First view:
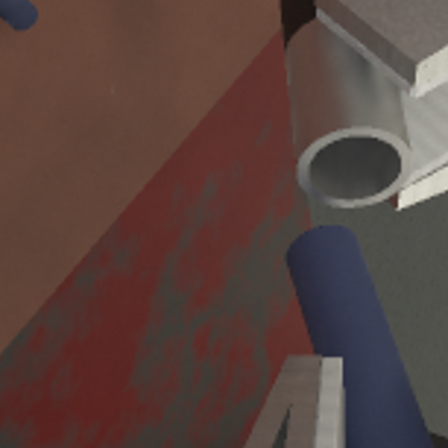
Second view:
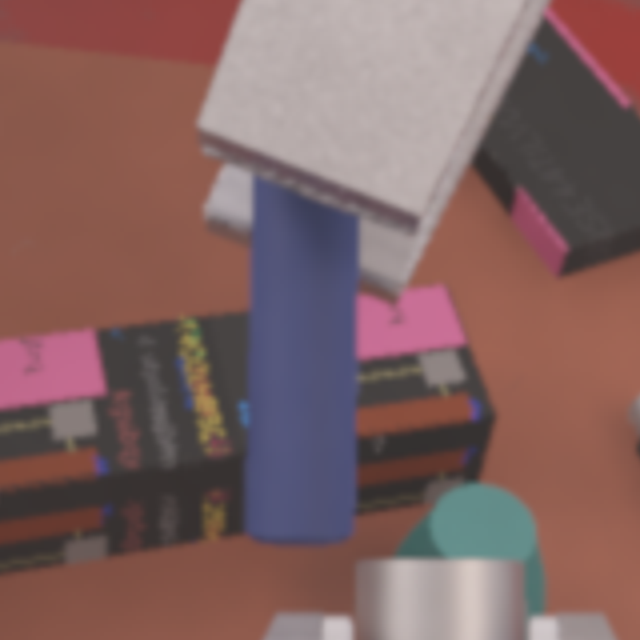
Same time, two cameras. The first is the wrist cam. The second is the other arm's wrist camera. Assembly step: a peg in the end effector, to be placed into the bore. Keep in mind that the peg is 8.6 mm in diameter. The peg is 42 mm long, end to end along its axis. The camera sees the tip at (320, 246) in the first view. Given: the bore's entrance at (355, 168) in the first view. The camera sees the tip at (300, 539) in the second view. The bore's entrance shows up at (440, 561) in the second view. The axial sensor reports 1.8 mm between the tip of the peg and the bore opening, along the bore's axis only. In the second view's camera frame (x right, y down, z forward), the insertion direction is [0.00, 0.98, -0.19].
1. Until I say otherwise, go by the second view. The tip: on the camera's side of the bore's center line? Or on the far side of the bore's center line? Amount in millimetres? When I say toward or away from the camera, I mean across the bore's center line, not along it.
3.9 mm to the far side

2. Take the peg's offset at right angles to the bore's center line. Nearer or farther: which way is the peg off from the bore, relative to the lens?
Farther

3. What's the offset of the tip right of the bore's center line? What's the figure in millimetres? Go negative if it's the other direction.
-10.9

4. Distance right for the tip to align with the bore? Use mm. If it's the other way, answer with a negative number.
10.9

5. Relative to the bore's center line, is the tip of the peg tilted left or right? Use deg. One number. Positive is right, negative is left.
-1

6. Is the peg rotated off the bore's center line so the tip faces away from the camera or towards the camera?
Away

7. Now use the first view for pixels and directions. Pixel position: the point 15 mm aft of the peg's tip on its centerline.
(356, 351)

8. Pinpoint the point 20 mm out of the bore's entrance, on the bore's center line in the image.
(377, 317)

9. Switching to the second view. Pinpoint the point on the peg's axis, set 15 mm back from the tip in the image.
(303, 349)

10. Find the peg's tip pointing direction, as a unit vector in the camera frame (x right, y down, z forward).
[-0.02, 1.00, -0.02]

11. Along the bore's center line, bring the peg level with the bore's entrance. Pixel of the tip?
(299, 562)

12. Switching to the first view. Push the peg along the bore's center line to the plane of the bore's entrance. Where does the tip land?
(319, 234)

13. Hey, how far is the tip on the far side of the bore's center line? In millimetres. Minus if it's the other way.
10.4

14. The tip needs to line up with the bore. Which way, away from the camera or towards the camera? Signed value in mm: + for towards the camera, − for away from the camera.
10.4
